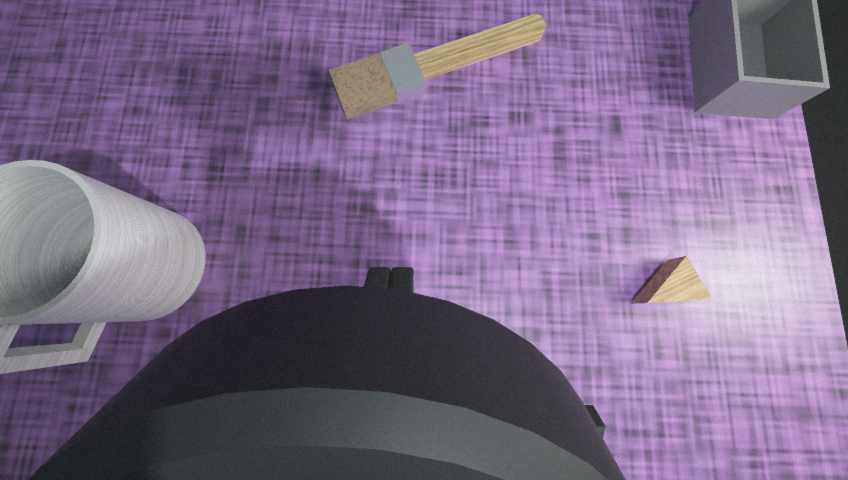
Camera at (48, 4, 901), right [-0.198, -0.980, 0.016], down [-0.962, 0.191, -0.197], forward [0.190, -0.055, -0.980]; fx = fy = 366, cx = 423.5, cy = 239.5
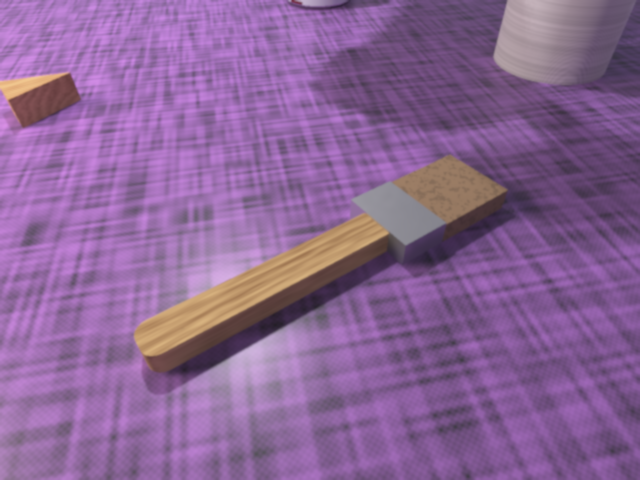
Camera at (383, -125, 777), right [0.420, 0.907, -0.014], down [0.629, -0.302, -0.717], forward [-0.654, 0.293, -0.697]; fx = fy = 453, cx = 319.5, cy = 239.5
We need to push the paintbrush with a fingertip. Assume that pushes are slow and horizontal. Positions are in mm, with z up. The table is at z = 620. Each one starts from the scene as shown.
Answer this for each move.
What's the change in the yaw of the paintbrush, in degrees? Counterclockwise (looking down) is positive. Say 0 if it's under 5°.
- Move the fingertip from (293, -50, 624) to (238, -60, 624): -26
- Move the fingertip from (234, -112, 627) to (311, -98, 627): 34
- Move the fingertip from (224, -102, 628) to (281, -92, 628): 23
